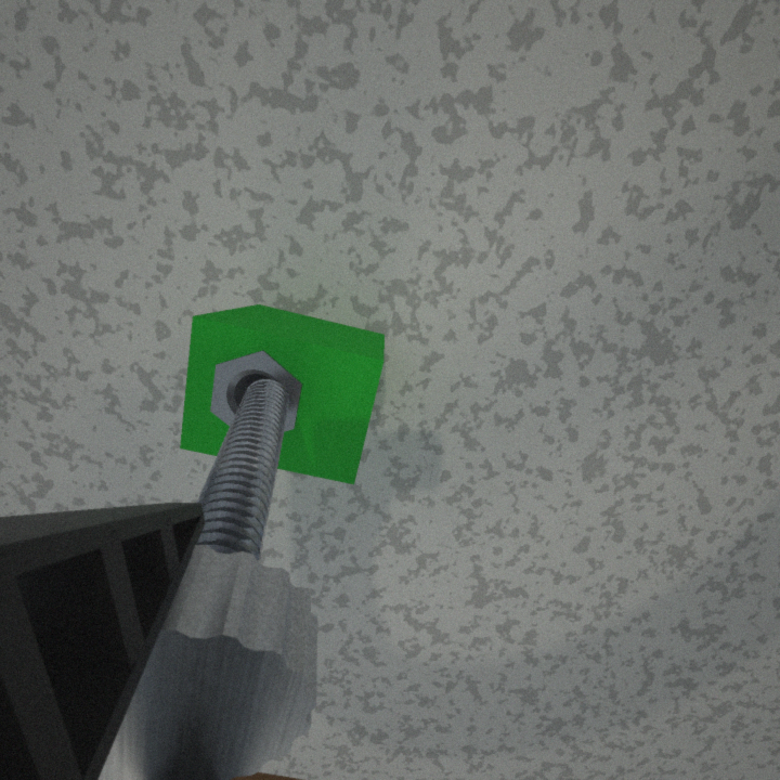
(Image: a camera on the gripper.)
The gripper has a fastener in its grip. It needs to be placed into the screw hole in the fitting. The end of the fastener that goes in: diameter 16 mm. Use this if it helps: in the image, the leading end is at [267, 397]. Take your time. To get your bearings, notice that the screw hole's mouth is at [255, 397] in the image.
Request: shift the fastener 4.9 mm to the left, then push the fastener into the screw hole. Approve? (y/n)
No. Tilt the fastener's rear end 8° to the left and 9° toward the top of the picture, pivoting on its leading end. Then make that move, and slide it straight in.
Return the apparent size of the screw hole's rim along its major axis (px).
49 px
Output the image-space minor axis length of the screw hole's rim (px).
43 px
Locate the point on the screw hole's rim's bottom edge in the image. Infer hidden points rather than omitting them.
[258, 419]
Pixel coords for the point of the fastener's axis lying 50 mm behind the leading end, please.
[240, 487]
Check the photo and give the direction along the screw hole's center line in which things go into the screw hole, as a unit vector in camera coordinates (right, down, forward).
[-0.01, -0.28, 0.96]
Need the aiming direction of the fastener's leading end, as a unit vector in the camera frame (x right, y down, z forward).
[-0.16, -0.42, 0.89]
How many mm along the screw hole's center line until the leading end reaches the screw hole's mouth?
1.7 mm
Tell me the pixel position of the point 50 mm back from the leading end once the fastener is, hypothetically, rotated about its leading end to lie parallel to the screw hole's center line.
[203, 460]
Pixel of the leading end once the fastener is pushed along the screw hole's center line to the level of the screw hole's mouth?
[268, 396]
